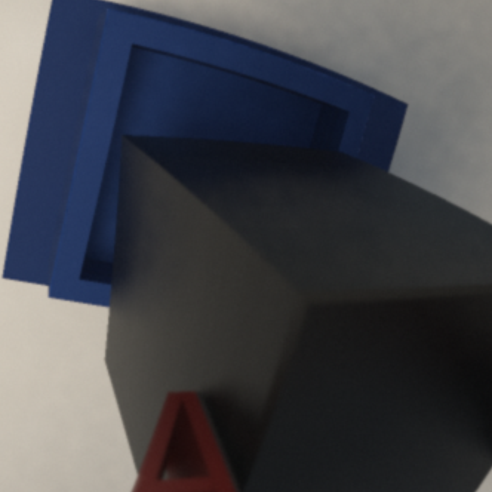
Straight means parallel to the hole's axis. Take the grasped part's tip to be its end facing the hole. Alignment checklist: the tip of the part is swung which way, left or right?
left

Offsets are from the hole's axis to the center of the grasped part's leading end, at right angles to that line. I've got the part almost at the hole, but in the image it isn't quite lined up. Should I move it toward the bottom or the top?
top

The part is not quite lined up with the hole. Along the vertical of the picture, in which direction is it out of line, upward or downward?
Downward

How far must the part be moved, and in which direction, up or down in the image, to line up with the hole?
12 mm up

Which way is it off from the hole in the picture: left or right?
Left

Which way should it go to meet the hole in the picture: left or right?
Right

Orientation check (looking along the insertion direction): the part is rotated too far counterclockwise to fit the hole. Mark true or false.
True

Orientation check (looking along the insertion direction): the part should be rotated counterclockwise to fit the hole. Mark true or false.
False

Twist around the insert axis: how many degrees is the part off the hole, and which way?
9.5°, counterclockwise
